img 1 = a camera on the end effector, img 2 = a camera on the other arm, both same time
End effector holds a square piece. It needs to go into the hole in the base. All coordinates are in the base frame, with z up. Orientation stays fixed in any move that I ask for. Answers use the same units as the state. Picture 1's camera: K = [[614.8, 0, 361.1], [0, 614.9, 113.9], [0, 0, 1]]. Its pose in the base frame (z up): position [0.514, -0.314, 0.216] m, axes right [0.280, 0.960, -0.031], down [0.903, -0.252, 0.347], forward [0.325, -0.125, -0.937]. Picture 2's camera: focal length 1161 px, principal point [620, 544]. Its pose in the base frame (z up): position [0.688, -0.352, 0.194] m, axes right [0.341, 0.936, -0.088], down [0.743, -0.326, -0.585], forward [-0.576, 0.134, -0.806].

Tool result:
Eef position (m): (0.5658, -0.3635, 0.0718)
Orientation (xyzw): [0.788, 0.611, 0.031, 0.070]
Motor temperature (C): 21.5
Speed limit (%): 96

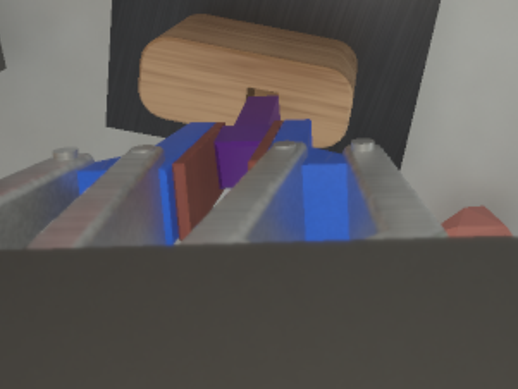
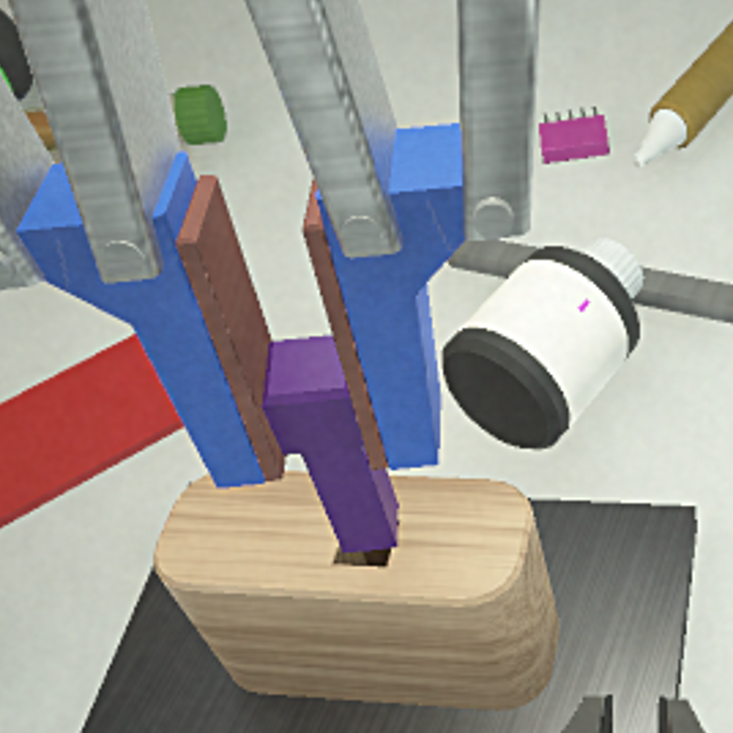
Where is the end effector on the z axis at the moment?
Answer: 0.0718

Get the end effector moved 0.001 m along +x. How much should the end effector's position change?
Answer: (0.0010, 0.0000, 0.0000)
